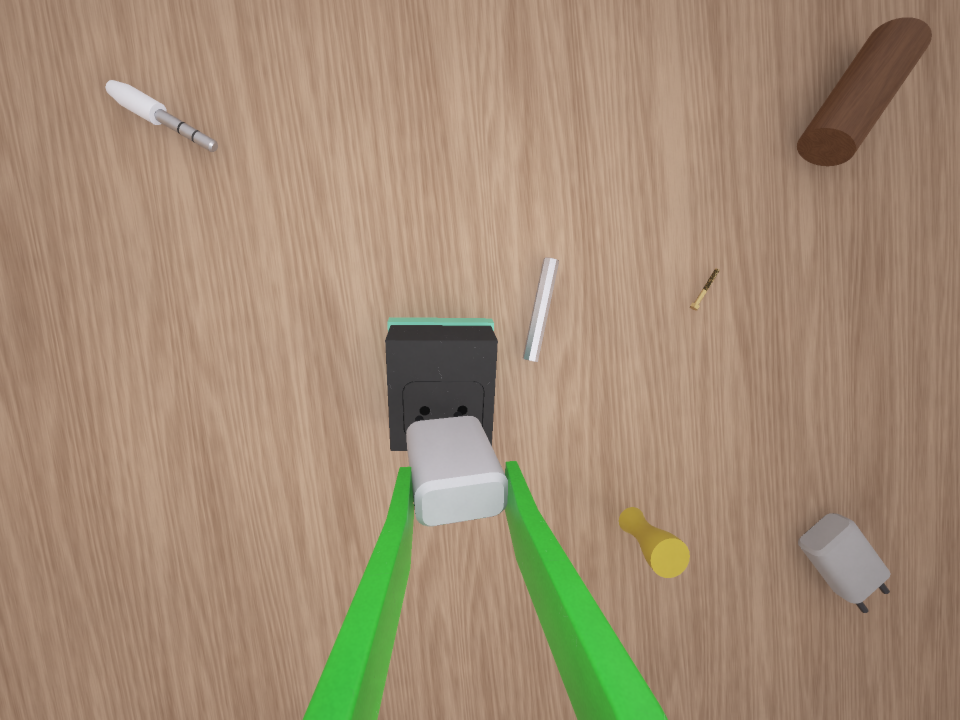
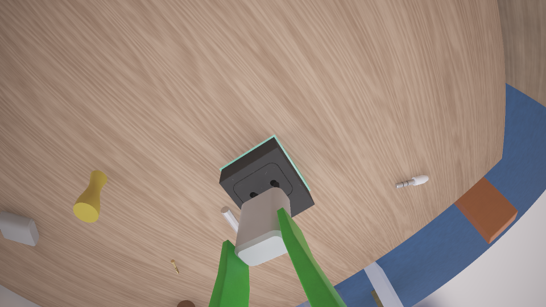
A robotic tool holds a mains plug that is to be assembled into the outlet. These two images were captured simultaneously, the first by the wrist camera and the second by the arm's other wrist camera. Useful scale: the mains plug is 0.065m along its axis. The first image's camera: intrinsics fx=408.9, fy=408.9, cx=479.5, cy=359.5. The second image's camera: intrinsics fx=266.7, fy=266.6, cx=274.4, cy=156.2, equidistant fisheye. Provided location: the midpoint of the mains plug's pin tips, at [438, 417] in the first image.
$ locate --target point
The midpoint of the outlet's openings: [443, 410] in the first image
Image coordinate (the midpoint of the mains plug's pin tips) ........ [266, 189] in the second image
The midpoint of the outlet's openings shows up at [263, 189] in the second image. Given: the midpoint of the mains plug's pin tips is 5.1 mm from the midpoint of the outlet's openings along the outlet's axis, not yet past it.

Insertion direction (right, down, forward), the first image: [-0.10, -0.36, 0.93]
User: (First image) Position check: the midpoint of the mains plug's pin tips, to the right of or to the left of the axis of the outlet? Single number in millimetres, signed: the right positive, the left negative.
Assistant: -2.7
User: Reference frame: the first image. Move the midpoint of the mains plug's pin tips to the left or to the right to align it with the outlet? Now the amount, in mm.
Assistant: Right, 2.7 mm
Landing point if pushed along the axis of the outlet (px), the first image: [438, 412]
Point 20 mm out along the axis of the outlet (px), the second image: [264, 202]
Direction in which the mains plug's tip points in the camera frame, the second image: [-0.01, -0.44, 0.90]
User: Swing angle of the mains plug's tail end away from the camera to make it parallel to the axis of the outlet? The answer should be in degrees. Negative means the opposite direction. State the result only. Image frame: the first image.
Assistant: 1
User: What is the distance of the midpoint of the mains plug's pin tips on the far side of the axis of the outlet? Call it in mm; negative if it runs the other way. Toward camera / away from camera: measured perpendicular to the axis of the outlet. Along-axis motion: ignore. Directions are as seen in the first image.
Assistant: 0.7
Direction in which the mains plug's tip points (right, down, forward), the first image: [-0.23, -0.34, 0.91]
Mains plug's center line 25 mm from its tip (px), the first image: [446, 443]
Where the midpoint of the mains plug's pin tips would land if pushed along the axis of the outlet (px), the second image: [265, 186]
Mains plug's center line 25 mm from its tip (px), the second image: [265, 209]
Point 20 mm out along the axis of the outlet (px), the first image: [444, 431]
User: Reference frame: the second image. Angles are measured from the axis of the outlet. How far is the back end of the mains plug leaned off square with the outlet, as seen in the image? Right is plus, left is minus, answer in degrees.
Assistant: -6°
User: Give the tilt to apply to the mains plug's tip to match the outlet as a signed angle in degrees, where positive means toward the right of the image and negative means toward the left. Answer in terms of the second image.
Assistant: -6°
